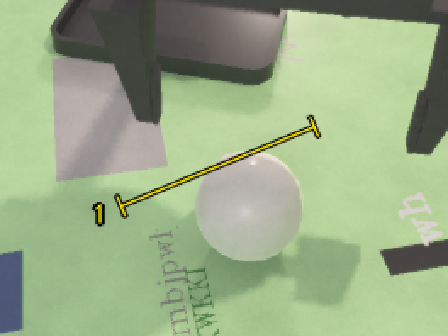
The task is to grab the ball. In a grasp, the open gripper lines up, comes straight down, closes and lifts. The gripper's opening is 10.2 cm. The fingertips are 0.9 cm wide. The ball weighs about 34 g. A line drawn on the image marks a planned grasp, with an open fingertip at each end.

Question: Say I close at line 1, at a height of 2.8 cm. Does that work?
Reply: No
